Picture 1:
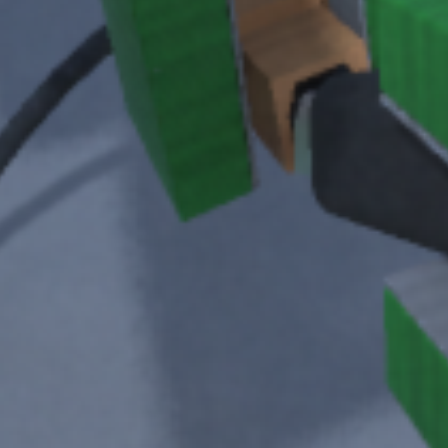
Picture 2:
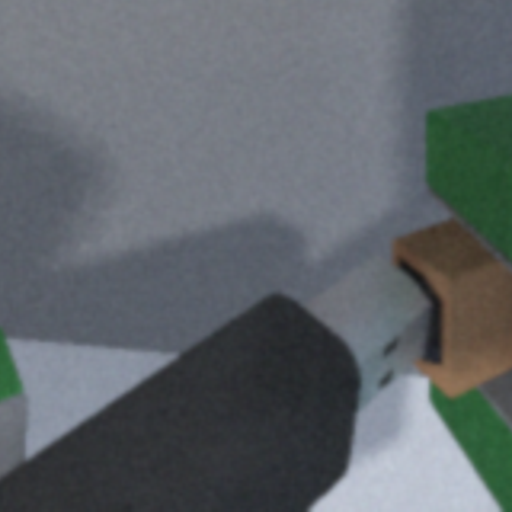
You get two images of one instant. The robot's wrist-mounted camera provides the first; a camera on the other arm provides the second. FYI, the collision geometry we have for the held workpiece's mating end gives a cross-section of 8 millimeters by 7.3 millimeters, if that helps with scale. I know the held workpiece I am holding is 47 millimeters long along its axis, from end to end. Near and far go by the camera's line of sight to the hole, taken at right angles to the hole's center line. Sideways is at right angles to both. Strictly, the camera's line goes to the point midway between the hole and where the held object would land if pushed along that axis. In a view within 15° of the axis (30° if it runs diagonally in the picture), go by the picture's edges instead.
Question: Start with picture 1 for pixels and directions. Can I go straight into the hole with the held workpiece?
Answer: No. Swing the held workpiece's back end 12 degrees to the left and 12 degrees further from the camera, pivoting on its tip. Roll it 16 degrees anticlockwise, as seen from its back end. Move the held workpiece 1.3 mm to the right and 1.0 mm nearer to the camera. Then push it straight in.
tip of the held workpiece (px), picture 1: (328, 127)
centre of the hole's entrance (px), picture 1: (326, 107)
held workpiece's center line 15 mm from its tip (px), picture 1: (387, 140)
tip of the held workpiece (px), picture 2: (400, 307)
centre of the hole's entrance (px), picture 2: (420, 315)
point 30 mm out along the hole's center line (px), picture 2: (98, 452)
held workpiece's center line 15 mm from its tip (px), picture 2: (282, 402)
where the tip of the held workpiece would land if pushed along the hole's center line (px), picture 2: (412, 302)
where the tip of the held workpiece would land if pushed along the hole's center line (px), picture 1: (323, 122)

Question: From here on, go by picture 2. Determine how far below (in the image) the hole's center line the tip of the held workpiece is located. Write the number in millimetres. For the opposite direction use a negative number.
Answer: -1.3

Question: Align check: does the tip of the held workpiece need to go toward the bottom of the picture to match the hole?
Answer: yes
